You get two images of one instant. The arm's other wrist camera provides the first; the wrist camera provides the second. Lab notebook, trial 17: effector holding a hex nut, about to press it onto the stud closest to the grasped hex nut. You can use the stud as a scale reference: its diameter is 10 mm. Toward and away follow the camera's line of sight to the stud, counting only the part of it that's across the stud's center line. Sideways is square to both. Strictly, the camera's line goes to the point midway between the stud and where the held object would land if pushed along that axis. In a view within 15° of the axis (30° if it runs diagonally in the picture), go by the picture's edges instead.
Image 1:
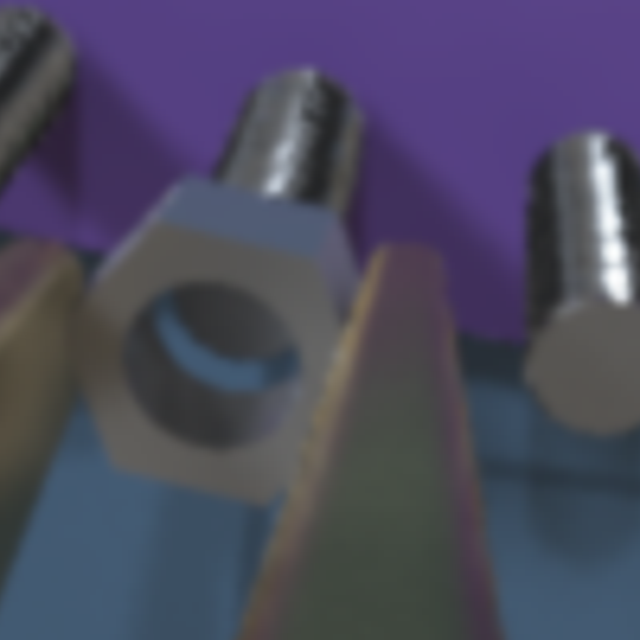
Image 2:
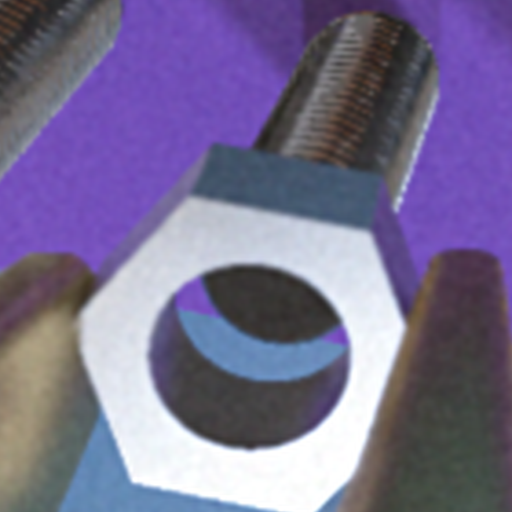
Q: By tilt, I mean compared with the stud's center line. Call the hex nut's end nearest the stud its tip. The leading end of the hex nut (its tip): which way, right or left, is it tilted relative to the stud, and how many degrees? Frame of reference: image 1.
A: Right, 3°
